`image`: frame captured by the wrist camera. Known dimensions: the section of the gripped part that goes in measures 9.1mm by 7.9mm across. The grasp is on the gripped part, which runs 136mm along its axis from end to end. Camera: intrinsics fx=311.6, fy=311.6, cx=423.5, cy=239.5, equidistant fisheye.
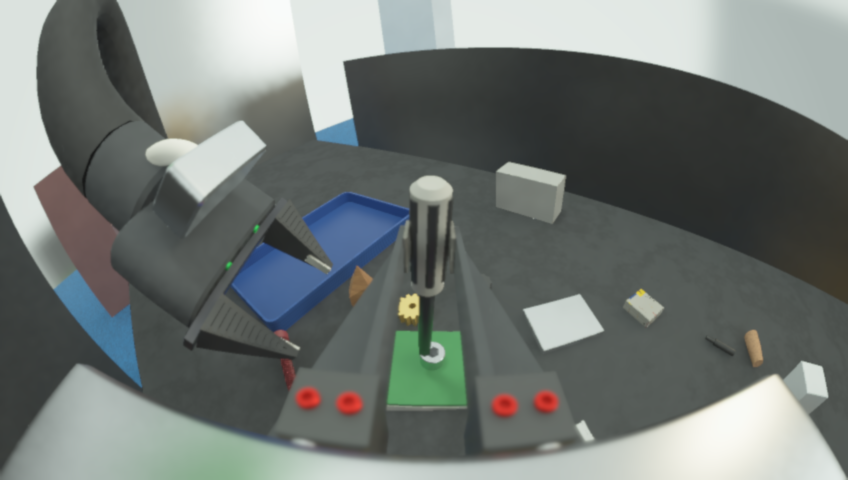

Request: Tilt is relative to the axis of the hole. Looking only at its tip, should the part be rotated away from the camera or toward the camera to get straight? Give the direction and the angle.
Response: Toward the camera, 5.1°
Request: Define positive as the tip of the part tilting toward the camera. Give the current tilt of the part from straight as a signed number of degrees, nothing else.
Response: -5.1
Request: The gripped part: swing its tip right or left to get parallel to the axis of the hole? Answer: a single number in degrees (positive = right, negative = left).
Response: +1.3
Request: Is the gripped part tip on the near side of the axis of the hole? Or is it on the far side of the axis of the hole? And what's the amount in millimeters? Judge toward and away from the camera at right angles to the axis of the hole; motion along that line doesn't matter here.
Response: Near side, 7.7 mm
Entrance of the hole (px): (432, 351)
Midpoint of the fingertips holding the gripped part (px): (429, 237)
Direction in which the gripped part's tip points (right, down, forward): [-0.02, 0.75, 0.66]
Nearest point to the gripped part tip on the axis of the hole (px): (432, 343)
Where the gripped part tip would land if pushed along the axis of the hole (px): (424, 360)
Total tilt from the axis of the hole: 5.3°
